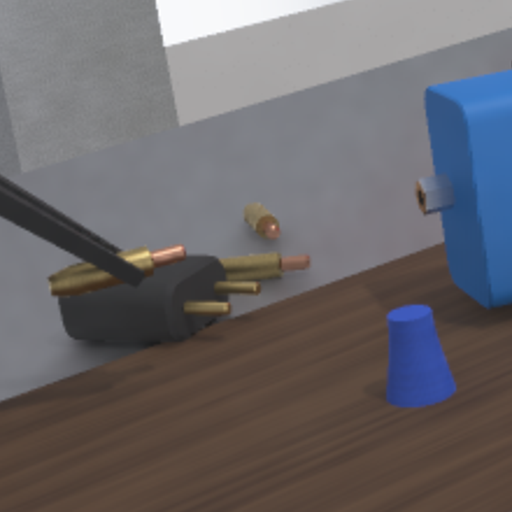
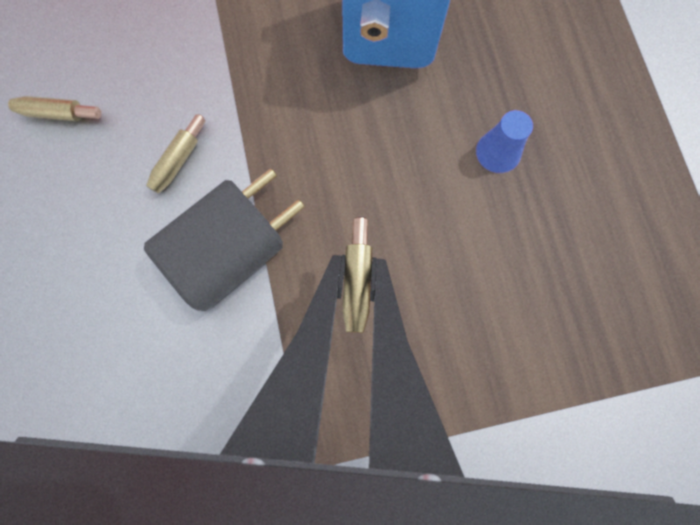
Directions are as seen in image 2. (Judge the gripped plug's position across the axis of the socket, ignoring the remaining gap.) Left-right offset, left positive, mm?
-1.0 mm
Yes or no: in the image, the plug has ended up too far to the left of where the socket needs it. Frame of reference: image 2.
No
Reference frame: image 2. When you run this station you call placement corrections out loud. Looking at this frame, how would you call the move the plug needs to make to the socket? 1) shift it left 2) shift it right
1
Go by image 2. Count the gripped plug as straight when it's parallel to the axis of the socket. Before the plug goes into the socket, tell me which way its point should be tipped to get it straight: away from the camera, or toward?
Away
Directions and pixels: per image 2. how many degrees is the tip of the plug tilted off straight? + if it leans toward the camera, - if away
+2°
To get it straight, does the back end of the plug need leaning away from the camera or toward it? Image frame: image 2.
Toward the camera
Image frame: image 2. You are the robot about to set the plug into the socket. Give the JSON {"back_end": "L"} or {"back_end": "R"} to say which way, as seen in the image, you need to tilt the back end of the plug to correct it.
{"back_end": "L"}
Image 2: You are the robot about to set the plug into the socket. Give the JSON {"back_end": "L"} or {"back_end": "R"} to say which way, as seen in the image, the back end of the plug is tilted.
{"back_end": "R"}
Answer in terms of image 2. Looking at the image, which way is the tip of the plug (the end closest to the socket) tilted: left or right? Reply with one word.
left
